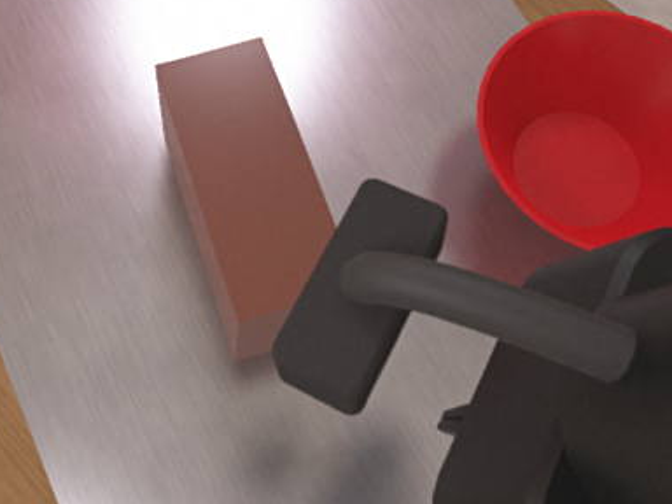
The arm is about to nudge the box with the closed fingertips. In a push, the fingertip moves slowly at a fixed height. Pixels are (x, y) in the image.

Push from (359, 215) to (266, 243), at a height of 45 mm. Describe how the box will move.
It slides, and turns clockwise by about 20° (seen from above).
